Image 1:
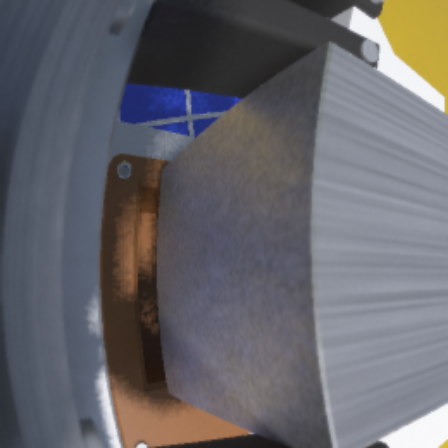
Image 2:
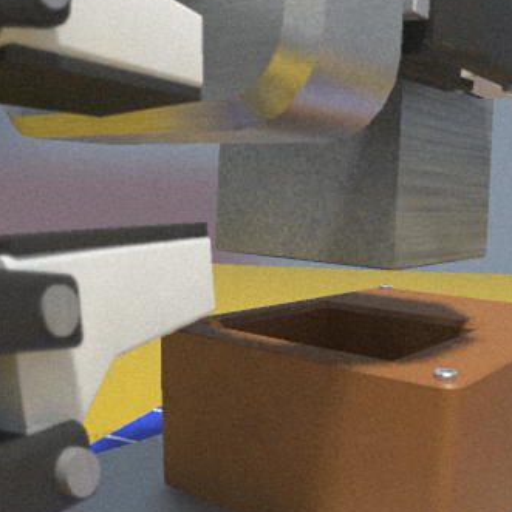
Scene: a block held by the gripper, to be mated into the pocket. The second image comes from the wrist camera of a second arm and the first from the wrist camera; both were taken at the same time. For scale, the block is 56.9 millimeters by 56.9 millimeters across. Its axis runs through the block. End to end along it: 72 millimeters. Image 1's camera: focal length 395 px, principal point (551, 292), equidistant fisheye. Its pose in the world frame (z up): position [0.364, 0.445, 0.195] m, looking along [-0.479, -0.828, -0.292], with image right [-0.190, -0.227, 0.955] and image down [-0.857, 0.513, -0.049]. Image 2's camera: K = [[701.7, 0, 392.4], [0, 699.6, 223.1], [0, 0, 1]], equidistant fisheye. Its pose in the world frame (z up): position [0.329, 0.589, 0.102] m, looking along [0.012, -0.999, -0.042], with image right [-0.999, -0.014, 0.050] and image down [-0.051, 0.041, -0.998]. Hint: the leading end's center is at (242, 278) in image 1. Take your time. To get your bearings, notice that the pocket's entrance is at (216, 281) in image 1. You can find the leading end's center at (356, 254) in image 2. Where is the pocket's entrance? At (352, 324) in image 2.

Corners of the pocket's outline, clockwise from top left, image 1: (143, 184), (282, 203), (288, 357), (149, 384)
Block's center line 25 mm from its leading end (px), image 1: (286, 271)
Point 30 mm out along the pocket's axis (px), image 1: (257, 274)
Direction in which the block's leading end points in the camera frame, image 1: [-0.95, 0.05, 0.29]
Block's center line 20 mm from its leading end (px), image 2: (359, 184)
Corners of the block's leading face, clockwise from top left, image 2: (215, 250), (331, 242), (485, 257), (393, 271)
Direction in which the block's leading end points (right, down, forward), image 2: [-0.05, 1.00, 0.04]
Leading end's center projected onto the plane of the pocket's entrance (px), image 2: (353, 325)
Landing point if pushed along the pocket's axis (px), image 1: (215, 283)
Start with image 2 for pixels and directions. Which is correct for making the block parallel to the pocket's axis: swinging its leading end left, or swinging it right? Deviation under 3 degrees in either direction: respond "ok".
ok
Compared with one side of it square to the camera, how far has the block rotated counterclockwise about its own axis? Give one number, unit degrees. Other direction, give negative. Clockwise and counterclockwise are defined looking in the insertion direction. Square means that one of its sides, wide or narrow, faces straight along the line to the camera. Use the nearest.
-32
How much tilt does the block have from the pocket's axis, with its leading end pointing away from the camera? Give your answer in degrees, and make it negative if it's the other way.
0
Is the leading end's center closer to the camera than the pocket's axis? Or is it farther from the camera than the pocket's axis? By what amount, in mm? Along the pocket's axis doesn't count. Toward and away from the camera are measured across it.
0.6 mm closer
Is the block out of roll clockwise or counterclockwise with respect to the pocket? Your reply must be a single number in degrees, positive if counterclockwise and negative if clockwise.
0
